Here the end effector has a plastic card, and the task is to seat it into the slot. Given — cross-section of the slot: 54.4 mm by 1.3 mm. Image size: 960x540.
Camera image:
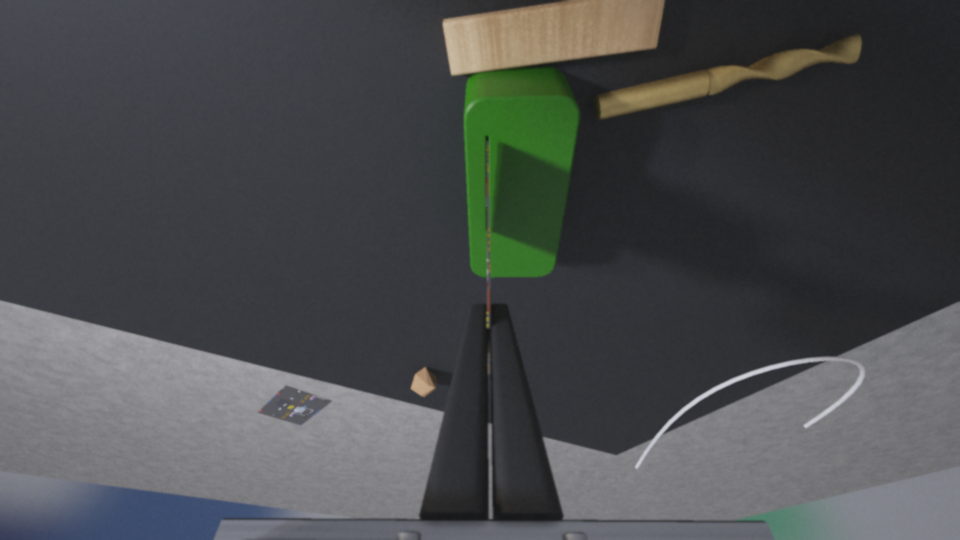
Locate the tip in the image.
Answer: (487, 190)
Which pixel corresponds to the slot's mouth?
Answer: (487, 188)
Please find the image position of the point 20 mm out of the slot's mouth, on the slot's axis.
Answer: (488, 211)
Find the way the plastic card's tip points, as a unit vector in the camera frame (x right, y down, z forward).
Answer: [0.01, -0.73, 0.68]
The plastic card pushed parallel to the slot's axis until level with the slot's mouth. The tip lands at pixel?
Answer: (487, 188)
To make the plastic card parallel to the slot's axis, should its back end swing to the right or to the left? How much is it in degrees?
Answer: 0 degrees
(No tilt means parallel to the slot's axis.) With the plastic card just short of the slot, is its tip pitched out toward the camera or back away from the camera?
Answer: Out toward the camera
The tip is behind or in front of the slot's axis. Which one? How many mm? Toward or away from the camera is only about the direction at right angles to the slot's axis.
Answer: 0.0 mm
